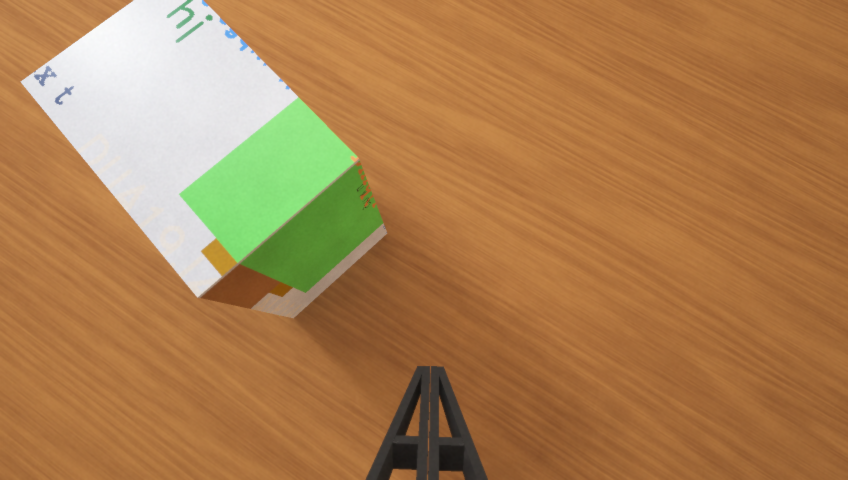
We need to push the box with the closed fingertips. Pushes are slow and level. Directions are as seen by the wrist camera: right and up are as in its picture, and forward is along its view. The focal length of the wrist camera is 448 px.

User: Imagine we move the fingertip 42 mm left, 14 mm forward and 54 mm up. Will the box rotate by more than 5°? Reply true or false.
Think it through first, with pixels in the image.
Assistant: The push goes from [430, 374] to [292, 185].
In the image, it goes mostly up.
The center of mass is at [244, 174]. Projected to the push's height, it's at [218, 150].
The push's line passes right of the center of mass.
Pushing up, right of the center of mass, turns it counterclockwise.
Answer: true
